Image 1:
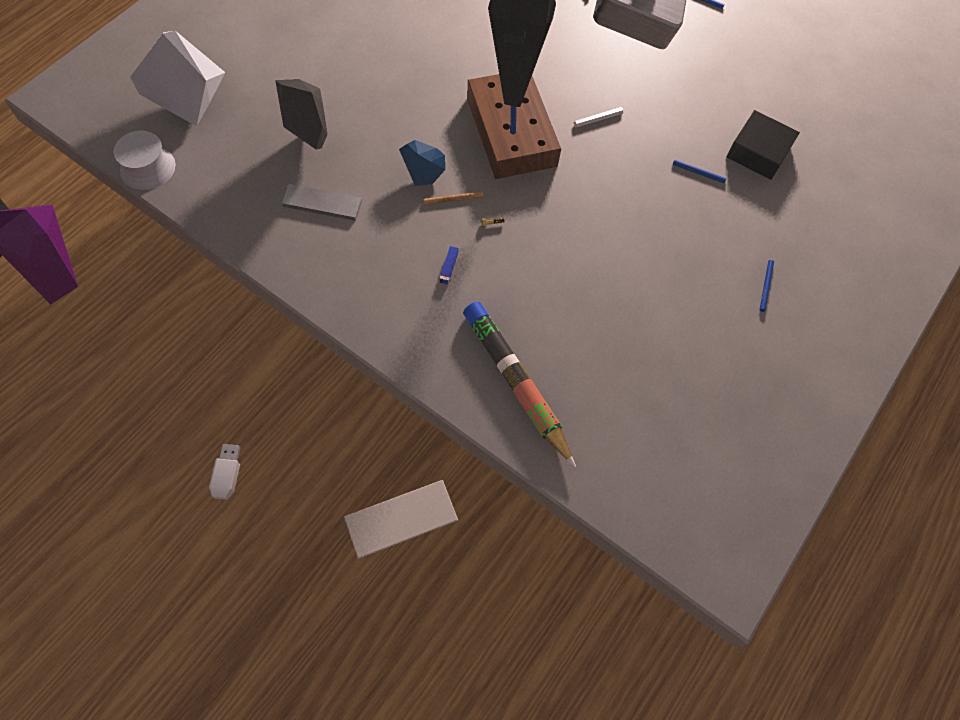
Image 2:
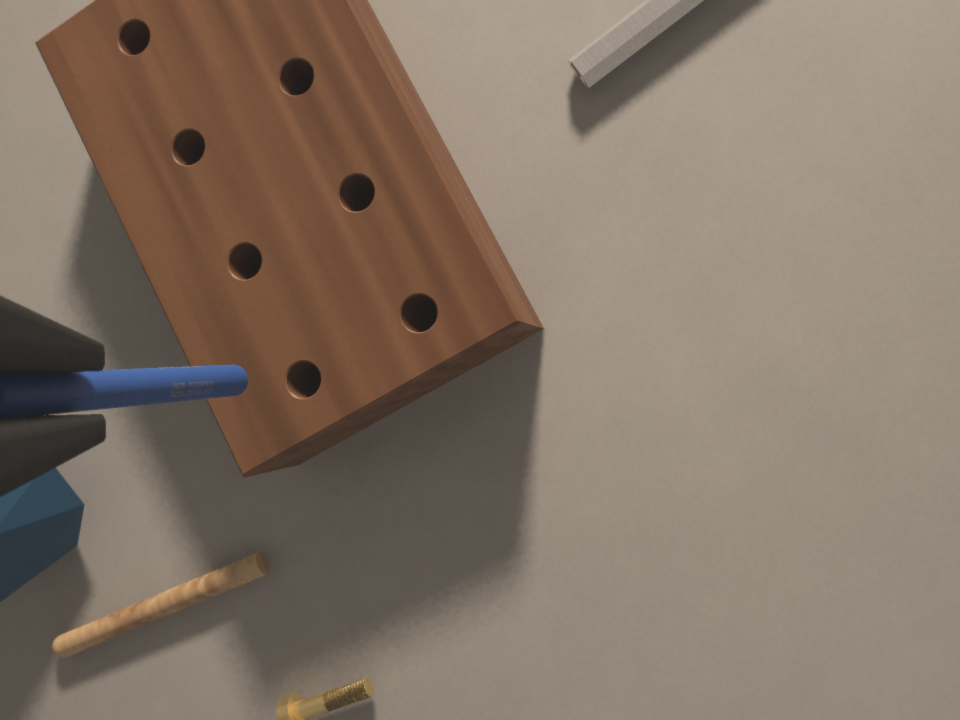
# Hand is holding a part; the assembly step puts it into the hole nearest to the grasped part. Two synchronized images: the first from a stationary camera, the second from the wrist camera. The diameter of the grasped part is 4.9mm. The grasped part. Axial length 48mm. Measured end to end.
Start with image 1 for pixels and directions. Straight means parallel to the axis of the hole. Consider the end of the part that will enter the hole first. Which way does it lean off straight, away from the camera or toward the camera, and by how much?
Away from the camera, 2°
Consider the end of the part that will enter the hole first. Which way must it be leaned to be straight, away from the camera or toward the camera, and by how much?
Toward the camera, 2°
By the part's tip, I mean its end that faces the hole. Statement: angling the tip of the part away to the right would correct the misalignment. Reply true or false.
false
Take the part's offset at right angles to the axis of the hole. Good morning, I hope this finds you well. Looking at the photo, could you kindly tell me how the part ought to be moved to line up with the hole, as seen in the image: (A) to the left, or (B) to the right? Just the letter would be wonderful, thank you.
B
